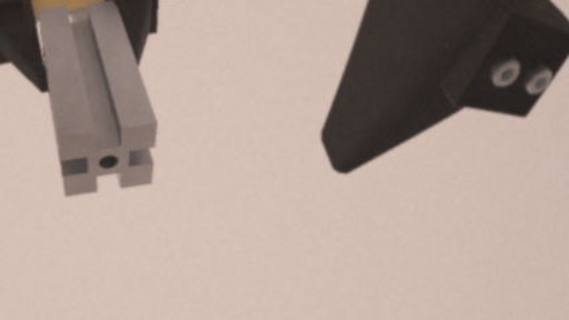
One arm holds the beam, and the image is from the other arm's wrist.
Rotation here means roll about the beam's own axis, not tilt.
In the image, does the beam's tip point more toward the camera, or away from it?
Toward
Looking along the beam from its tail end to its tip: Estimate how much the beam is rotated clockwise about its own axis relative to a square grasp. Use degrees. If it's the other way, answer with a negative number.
-5
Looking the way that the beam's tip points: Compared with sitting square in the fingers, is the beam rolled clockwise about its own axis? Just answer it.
No
